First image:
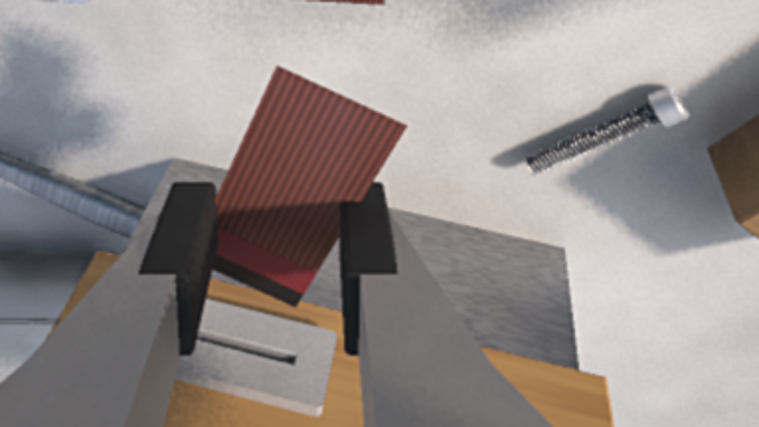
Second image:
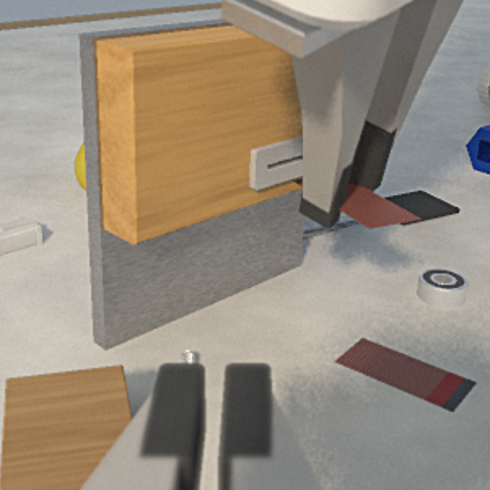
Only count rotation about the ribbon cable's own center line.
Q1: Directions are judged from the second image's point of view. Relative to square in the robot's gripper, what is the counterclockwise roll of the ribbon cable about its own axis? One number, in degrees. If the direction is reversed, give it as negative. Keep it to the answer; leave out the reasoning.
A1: -13
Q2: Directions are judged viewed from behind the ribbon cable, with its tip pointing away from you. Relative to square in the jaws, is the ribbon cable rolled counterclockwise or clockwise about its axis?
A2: Clockwise
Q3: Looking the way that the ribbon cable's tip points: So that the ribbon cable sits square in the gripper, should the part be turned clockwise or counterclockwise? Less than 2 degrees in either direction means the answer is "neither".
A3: Counterclockwise
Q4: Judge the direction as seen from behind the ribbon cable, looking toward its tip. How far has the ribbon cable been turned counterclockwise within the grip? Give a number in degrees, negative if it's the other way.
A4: -13
